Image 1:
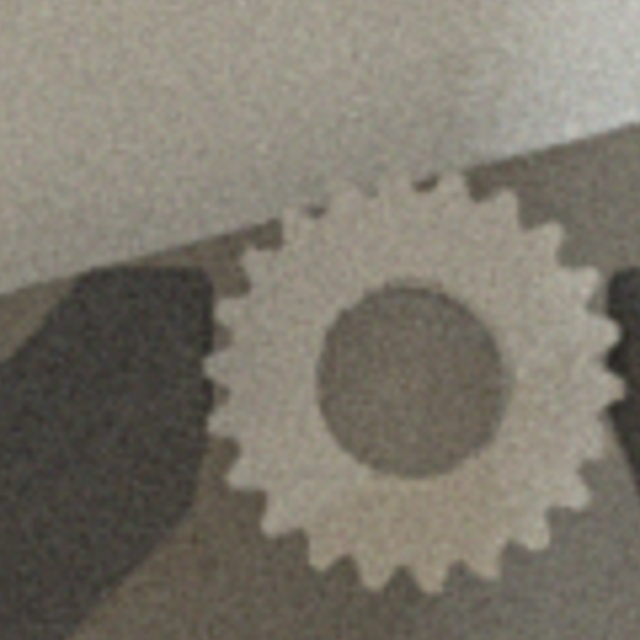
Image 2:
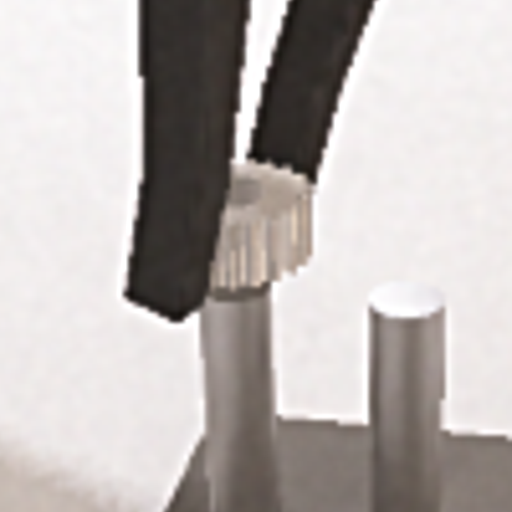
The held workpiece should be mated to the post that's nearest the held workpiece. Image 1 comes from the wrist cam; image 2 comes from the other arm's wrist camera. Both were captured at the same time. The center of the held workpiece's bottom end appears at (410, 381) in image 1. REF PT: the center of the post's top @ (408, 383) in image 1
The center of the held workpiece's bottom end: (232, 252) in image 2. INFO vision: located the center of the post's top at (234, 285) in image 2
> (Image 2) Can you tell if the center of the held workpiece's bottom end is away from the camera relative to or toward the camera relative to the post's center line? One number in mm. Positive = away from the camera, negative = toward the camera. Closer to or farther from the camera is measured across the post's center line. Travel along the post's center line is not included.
0.0
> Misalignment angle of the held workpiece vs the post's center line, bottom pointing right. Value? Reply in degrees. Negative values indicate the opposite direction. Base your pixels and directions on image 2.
0
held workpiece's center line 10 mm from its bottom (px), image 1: (413, 378)
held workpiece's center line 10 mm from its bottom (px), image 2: (230, 200)
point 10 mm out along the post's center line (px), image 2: (231, 234)
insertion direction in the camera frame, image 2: [0.03, 0.84, 0.53]
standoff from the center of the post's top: 6.3 mm
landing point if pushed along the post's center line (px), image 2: (234, 285)
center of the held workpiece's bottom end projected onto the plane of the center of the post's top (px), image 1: (408, 383)
